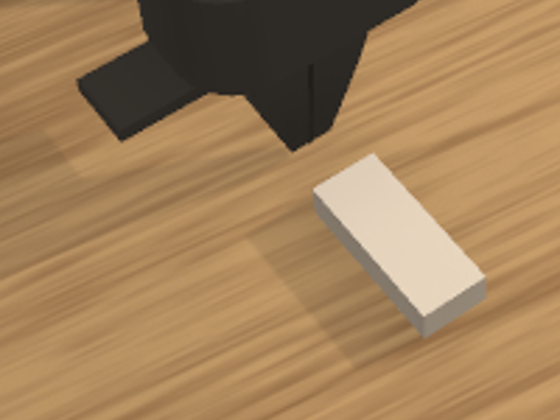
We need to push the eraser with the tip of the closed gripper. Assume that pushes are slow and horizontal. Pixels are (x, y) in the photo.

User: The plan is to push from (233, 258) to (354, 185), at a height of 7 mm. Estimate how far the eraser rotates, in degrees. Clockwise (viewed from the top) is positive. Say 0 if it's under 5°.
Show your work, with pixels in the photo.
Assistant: In the photo, it goes mostly right.
The center of mass is at (398, 243).
The push's line passes above the center of mass.
Pushing right, above the center of mass, turns it clockwise.
Answer: 31
